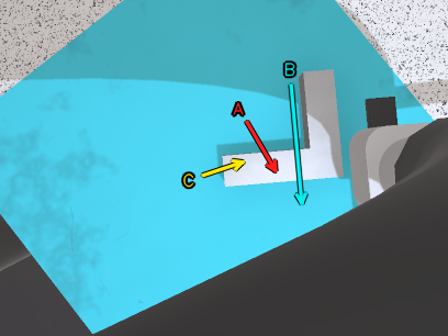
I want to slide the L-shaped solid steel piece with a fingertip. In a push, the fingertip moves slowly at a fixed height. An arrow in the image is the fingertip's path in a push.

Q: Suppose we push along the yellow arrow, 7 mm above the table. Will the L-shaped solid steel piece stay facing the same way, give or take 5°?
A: Yes
